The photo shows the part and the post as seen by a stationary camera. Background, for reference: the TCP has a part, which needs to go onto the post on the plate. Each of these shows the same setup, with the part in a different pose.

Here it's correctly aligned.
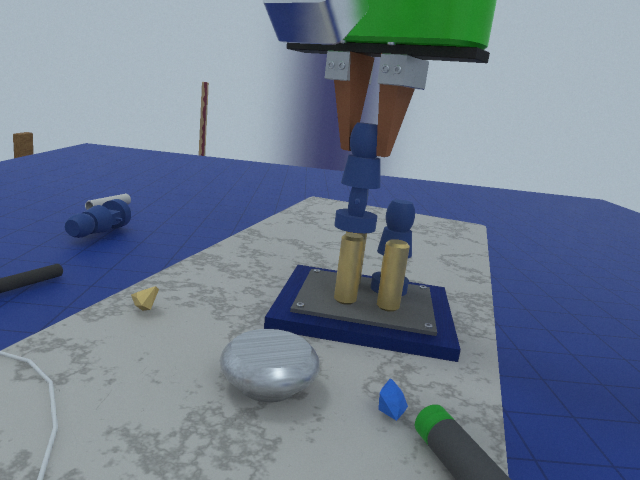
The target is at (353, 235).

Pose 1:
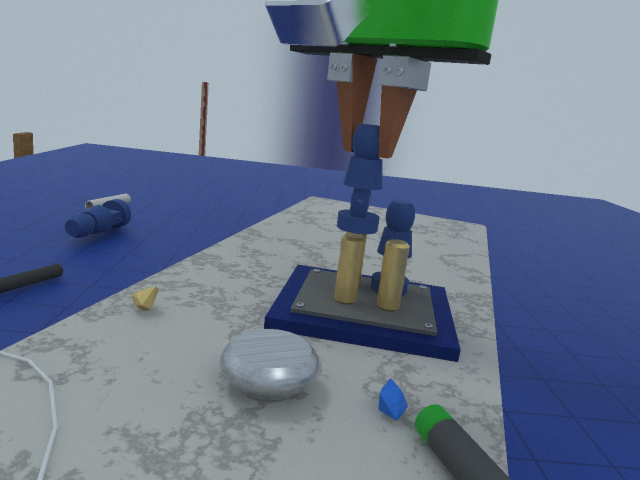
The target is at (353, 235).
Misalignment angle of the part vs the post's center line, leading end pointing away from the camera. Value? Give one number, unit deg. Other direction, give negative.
0
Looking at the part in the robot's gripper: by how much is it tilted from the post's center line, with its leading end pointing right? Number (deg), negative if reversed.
0

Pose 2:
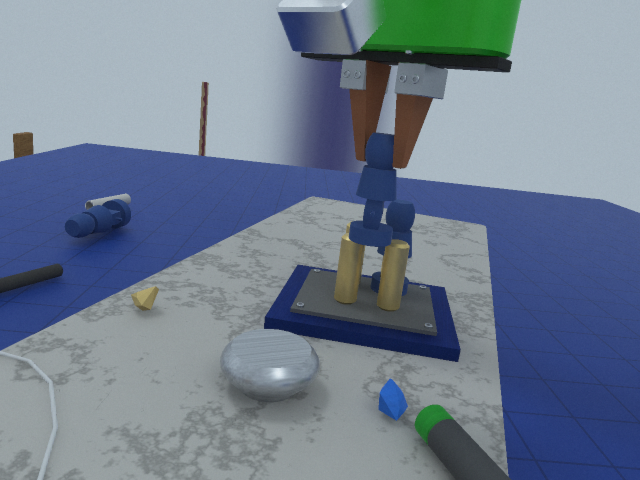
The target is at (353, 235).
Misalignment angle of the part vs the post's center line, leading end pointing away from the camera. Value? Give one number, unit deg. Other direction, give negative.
0
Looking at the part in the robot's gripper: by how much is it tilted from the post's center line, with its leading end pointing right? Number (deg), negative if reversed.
0

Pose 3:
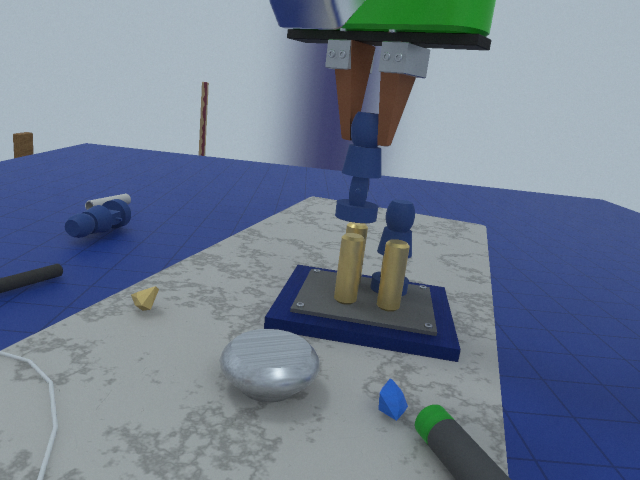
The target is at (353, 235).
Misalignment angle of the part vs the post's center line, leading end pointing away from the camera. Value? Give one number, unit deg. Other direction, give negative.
0
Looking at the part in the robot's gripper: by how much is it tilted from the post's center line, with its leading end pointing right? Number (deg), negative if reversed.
0

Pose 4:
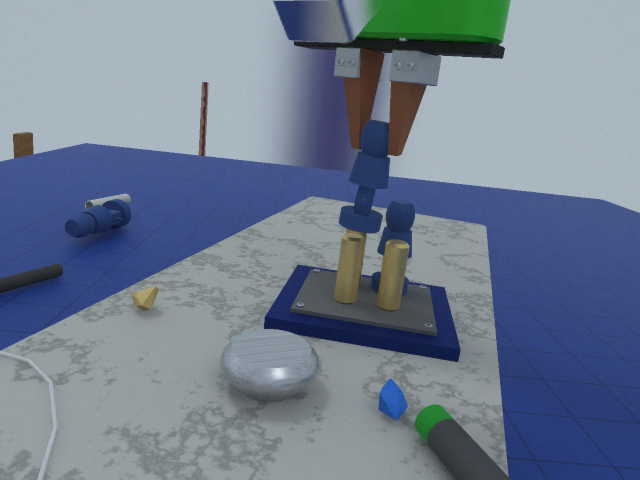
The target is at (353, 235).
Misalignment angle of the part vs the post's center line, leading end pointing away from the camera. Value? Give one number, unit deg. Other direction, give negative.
2
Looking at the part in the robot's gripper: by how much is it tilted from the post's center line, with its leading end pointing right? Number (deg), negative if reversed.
-4
